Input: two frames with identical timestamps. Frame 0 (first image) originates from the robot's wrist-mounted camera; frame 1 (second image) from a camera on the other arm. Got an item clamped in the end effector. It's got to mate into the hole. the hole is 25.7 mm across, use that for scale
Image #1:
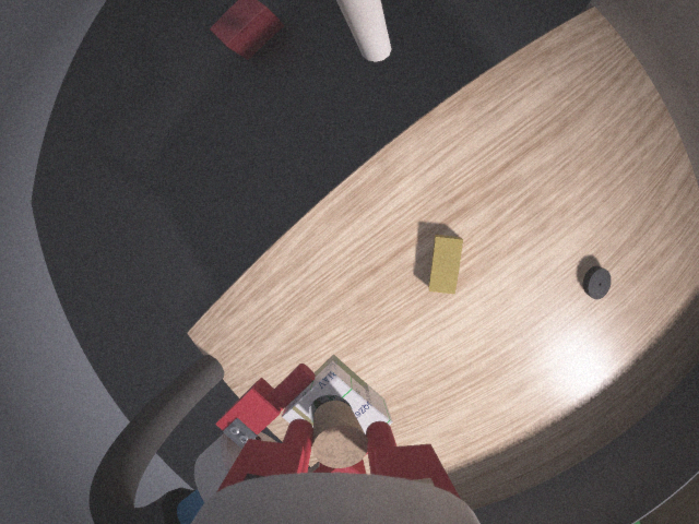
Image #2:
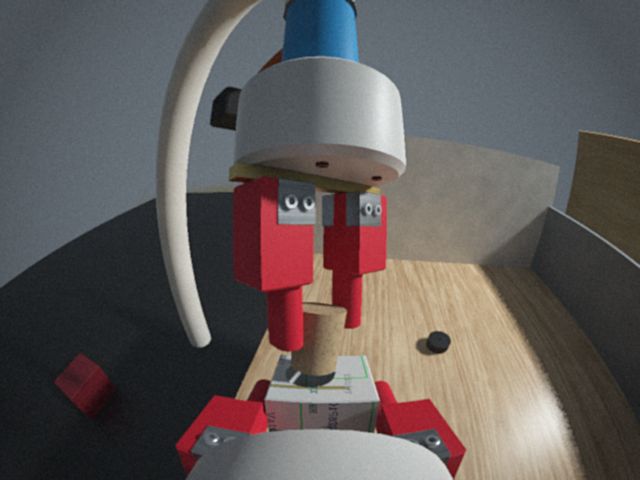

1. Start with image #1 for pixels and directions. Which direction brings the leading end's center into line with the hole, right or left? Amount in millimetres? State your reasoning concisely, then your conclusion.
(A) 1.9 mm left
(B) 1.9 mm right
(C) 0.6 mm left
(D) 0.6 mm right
Leading end at [333, 418], hole at [330, 413]
Gap along the axis ≈ 4.7 mm
Pushed straight in, it lands at [334, 414]
Its miss has a component of 3.3 px right
Scale that way ≈ 1.71 px/mm
Offset = 3.3 / 1.71 = 1.9 mm
Answer: A
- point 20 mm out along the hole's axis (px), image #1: [329, 431]
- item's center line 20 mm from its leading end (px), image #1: [338, 436]
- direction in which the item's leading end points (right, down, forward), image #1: [-0.16, 0.06, 0.99]
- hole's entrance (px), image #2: [310, 373]
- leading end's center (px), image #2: [313, 365]
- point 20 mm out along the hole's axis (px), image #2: [309, 339]
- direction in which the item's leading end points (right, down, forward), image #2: [-0.11, 0.99, -0.05]
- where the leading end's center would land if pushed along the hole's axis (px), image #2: [313, 372]
